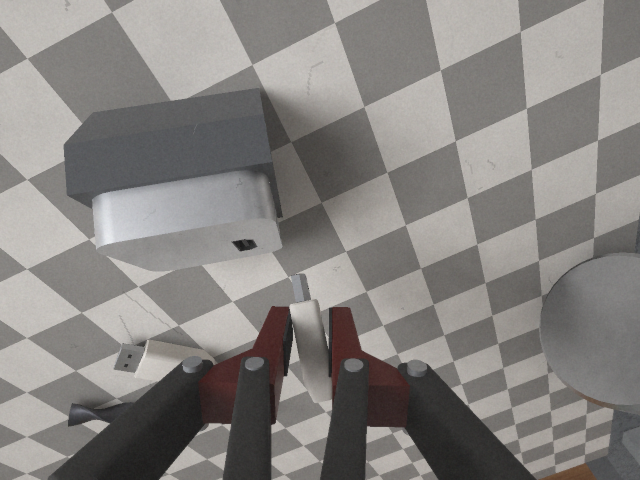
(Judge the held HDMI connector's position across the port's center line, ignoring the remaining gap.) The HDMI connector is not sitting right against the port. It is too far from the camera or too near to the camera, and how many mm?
Too far from the camera, by 13.3 mm.

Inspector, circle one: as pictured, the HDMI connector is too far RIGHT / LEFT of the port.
Right
